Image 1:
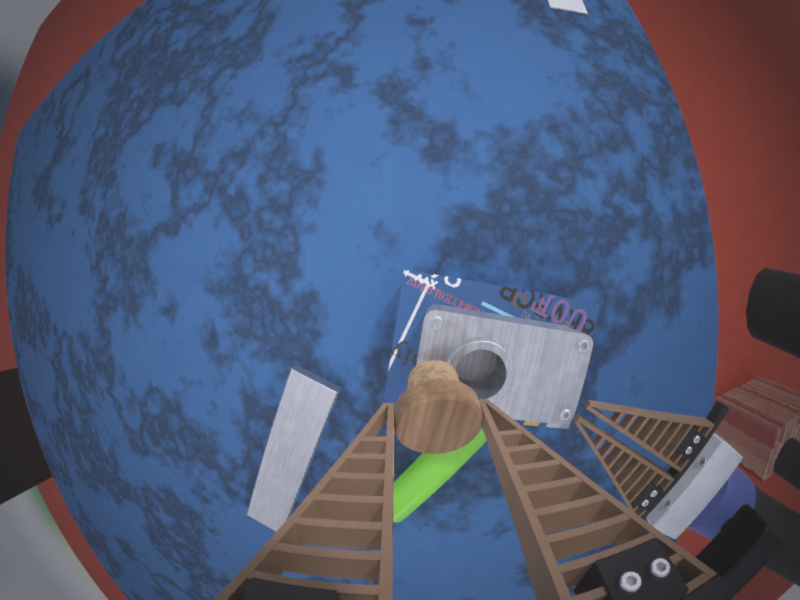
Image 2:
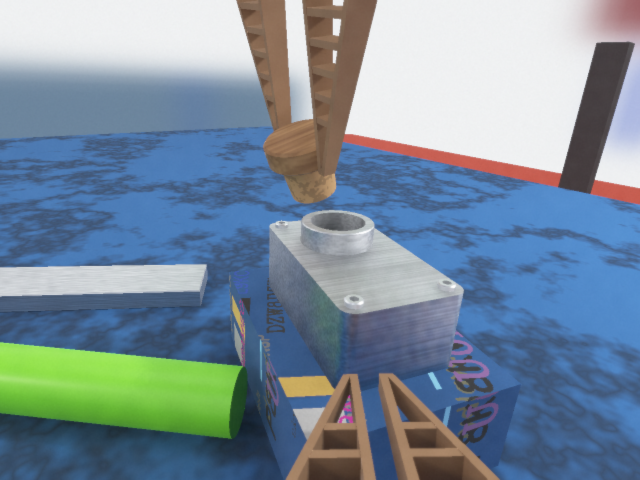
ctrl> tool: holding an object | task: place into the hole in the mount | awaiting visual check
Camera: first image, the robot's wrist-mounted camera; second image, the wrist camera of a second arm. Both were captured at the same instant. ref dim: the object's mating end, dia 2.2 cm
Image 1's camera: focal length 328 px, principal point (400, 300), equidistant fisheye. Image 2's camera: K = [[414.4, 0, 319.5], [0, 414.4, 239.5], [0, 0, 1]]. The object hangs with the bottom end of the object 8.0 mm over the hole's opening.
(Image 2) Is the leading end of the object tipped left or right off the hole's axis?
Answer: Right
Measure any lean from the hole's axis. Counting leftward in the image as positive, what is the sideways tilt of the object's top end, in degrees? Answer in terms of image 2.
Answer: 14.6°
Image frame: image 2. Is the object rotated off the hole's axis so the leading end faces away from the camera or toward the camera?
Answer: Away
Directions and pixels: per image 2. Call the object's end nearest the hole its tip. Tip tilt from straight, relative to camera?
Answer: 18.3° away from the camera.
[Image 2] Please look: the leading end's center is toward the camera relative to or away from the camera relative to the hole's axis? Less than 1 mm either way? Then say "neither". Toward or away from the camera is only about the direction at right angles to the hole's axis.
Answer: Away
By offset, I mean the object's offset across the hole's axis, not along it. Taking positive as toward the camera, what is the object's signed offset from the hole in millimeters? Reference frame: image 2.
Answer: -17 mm
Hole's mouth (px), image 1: (480, 375)
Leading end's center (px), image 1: (432, 379)
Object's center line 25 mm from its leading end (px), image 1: (439, 426)
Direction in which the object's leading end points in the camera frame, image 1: [-0.01, -0.45, 0.90]
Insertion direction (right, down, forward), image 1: [0.12, -0.08, 0.99]
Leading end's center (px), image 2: (314, 190)
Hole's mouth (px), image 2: (337, 221)
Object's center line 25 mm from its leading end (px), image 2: (300, 138)
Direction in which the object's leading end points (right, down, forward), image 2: [0.22, 0.75, 0.62]
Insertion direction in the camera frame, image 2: [-0.05, 0.93, 0.37]
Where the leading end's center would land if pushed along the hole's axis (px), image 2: (313, 207)
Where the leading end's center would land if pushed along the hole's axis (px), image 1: (433, 374)
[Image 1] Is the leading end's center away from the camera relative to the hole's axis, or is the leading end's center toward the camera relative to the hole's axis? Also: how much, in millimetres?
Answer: Toward, 4 mm
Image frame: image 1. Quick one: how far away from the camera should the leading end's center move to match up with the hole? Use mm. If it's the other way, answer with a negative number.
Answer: 4
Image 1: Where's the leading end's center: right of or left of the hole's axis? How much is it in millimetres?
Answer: Left, 20 mm
